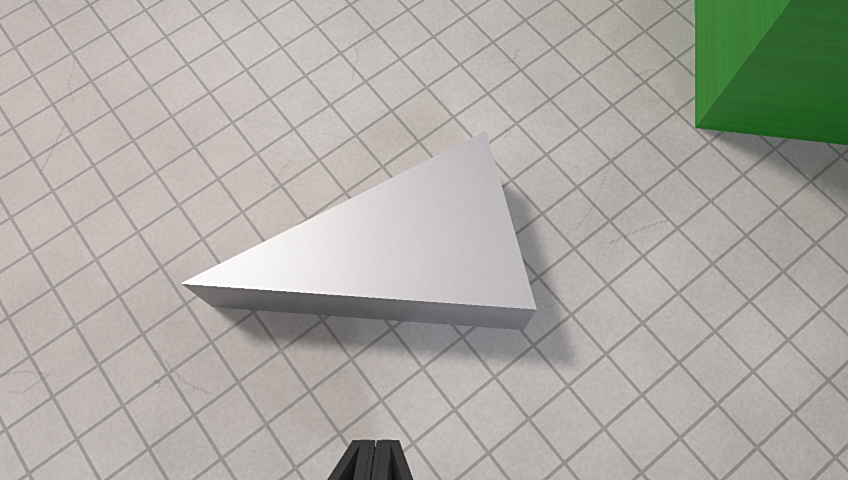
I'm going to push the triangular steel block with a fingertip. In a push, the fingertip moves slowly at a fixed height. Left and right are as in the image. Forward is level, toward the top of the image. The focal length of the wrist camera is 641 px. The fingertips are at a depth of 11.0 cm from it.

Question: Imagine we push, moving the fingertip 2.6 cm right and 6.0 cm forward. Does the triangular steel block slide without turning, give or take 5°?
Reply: No

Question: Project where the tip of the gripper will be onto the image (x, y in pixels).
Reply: (511, 162)

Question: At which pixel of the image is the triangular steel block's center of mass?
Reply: (404, 252)
